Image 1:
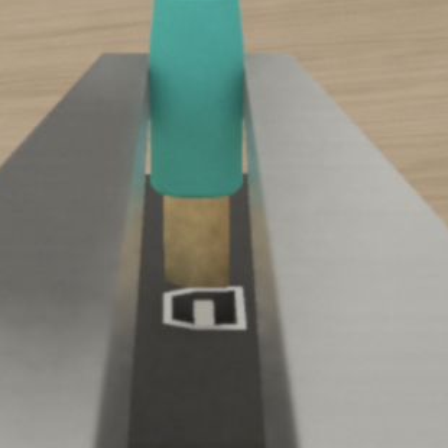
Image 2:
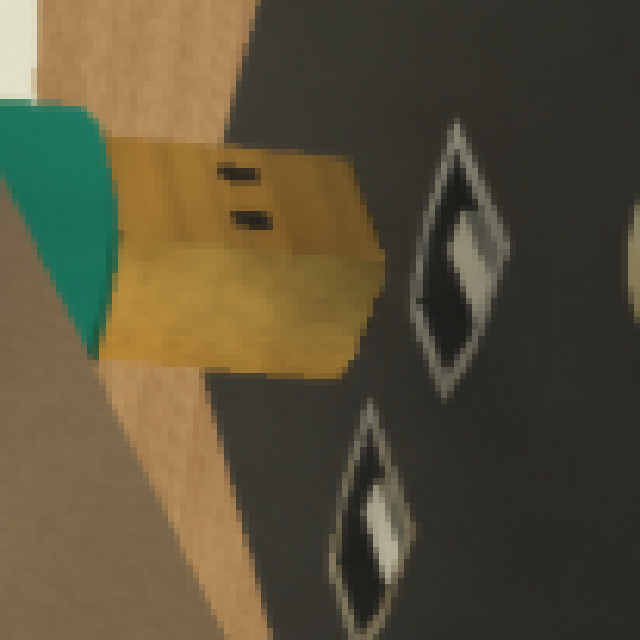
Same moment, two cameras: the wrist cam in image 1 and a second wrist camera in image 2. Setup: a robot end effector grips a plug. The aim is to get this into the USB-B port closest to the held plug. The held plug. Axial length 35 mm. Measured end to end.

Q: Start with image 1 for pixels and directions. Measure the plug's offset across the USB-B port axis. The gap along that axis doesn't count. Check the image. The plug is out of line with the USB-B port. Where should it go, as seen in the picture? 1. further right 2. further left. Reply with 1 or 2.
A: 1
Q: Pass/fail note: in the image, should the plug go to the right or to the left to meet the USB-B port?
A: To the right
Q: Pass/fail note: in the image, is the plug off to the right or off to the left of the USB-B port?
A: Off to the left
